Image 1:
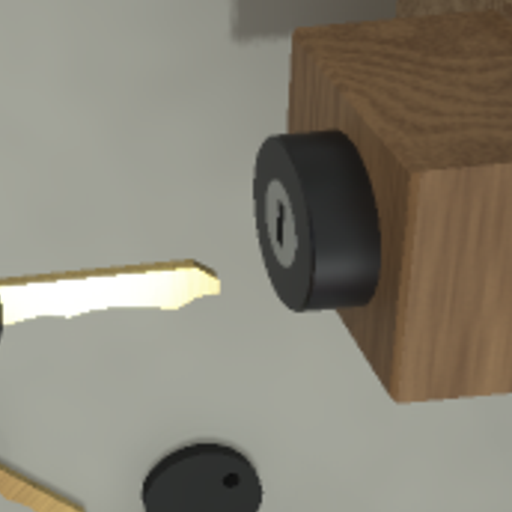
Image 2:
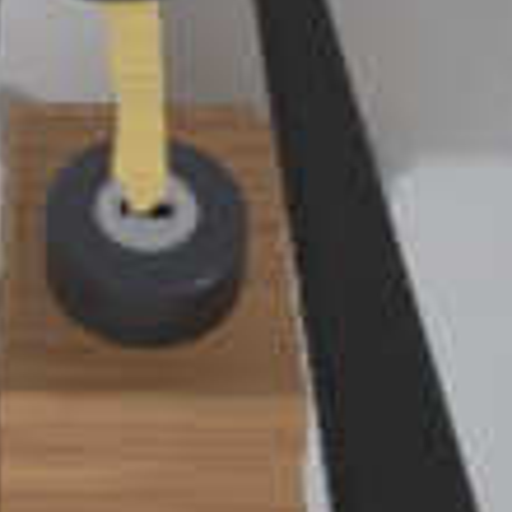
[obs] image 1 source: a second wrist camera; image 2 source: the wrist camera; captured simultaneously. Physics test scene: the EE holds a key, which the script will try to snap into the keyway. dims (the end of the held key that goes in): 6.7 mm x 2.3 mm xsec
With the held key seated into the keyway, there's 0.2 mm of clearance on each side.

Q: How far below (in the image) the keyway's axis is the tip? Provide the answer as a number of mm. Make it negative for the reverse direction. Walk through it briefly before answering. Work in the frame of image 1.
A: Tip at (216,281), keyway at (280,223)
Gap along the axis ≈ 12.4 mm
Pushed straight in, it lands at (305,273)
Its miss has a component of 52.2 px toward the bottom of the picture
Scale that way ≈ 7.14 px/mm
Offset = 52.2 / 7.14 = 7.3 mm
Answer: 7.3
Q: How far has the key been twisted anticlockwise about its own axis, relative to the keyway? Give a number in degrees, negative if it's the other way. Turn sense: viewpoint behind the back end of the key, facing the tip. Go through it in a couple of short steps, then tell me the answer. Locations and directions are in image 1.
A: Across its tip, its midline runs from (216,275) to (217,287)
Matched to the keyway, that would run from (216,275) to (217,287)
So it's rolled about 0°
Answer: 0
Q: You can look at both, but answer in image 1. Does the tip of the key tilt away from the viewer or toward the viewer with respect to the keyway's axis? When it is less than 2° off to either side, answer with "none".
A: toward
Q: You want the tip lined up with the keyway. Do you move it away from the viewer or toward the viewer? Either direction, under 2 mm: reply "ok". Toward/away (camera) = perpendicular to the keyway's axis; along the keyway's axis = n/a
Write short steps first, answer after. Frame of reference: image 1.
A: Image 1: tip at (216,281), keyway at (280,223)
Image 2: tip at (139,205), keyway at (146,209)
Let g be the gap along the axis, d the offset away from image 1's camera, and s the offset downward in image 1
s ≈ 7.3 mm
In image 1 it looks 9.5 mm out along the axis: 0.96 g + 0.29 d - 0.01 s = 9.5
In image 2 it looks -0.9 mm across the axis (right is positive): -0.62 d - 0.79 s = -0.9
Solving: g = 12.3 mm, d = -7.8 mm
Answer: away
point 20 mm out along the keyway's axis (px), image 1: (144,236)
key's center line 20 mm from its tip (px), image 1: (72,295)
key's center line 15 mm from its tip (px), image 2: (133,102)
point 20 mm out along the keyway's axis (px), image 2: (150,90)
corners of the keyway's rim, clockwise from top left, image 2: (118,201), (174,201), (175,218), (118,217)
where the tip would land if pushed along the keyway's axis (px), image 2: (137,279)
